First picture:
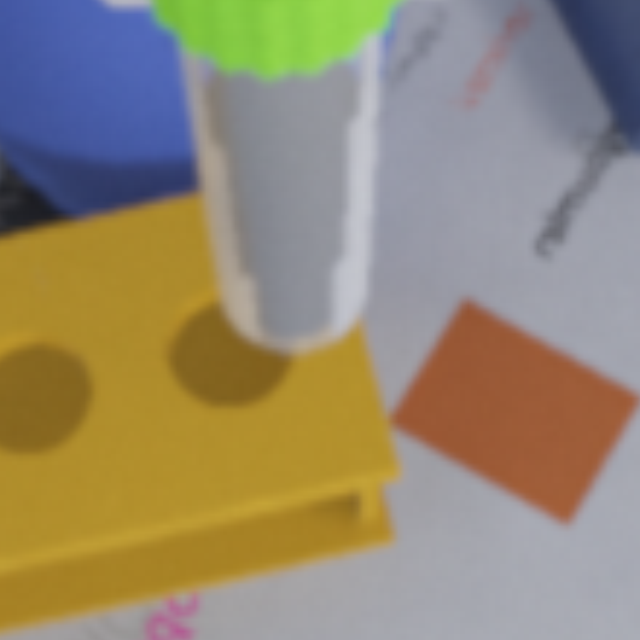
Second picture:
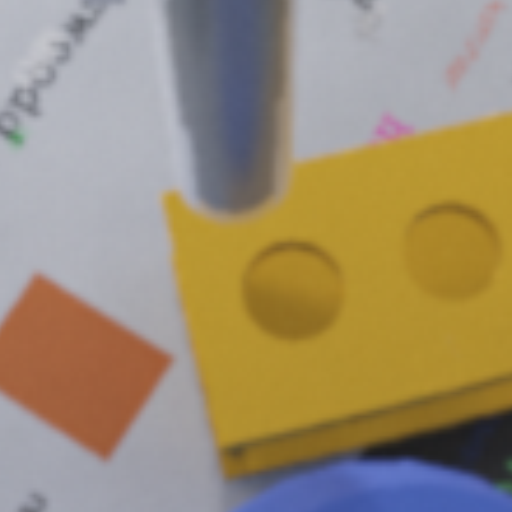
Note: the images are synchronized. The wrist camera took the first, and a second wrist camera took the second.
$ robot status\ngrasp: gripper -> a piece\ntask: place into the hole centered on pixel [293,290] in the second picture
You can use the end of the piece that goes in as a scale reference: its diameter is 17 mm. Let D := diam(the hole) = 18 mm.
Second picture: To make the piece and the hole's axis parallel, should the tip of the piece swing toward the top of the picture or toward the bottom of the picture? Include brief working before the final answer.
Tip at (234, 171)
50 mm back along its center line: (226, 20)
If it were straight, that would be at (232, 32)
The difference has a component of 12.7 px toward the top of the picture
At about 7.87 px/mm, that's 12.7 / 7.87 = 1.6 mm
Its back end leans asin(1.6 / 50) = 2° that way, so its tip points toward the bottom of the picture
So: Up
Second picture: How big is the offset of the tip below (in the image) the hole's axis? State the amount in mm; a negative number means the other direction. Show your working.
Tip at (234, 171), hole at (293, 290)
Gap along the axis ≈ 43.9 mm
Pushed straight in, it lands at (234, 251)
Its miss has a component of 38.7 px toward the top of the picture
Scale that way ≈ 5.56 px/mm
Offset = 38.7 / 5.56 = 7.0 mm
So: -7.0
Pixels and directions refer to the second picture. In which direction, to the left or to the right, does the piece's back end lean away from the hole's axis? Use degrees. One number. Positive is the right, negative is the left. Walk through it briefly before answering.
Tip at (234, 171)
50 mm back along its center line: (226, 20)
If it were straight, that would be at (232, 32)
The difference has a component of 6.2 px to the left
At about 8.62 px/mm, that's 6.2 / 8.62 = 0.7 mm
Its back end leans asin(0.7 / 50) = 1° that way, so its tip points to the right
So: -1
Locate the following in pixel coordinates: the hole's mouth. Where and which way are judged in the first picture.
(230, 346)
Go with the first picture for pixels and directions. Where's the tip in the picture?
(293, 283)
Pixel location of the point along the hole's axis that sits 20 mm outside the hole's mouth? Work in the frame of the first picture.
(220, 297)
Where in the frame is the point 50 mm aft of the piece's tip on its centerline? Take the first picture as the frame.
(283, 110)
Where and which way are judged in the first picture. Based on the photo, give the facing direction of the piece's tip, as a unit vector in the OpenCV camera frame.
[0.01, 0.43, 0.90]
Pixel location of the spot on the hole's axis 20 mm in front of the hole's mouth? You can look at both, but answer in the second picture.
(297, 260)
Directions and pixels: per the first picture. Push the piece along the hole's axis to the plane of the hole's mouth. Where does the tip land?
(303, 394)
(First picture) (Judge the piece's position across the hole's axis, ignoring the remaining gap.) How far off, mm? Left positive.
-9.0 mm
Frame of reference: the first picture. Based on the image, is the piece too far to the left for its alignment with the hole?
No
